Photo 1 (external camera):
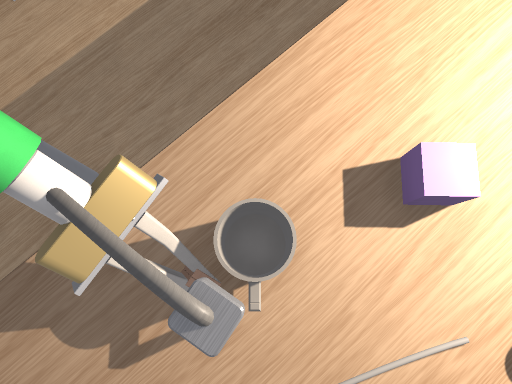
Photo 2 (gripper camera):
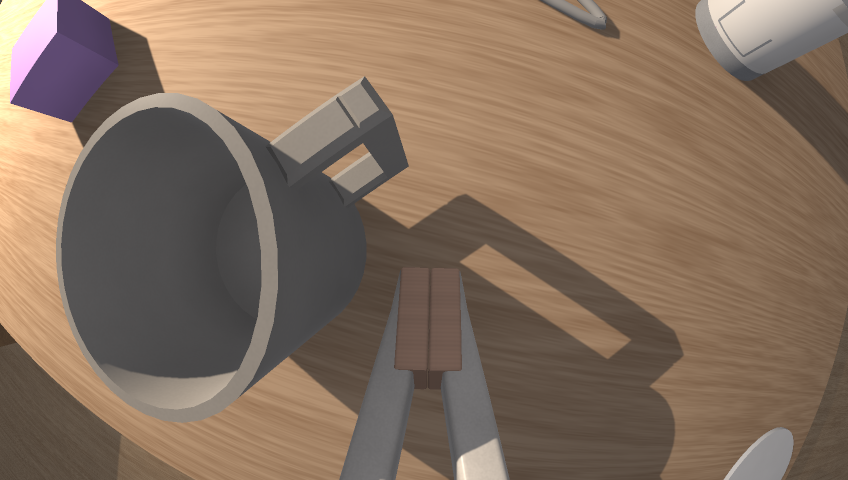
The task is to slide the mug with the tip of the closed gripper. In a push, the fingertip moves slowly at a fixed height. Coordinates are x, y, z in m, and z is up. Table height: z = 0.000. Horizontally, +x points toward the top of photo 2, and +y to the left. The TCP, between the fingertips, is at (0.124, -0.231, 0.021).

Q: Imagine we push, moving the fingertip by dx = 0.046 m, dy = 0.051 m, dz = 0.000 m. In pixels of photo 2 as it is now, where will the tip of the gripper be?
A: (298, 164)

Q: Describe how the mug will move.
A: It slides, and turns counterclockwise by about 20° (seen from above).
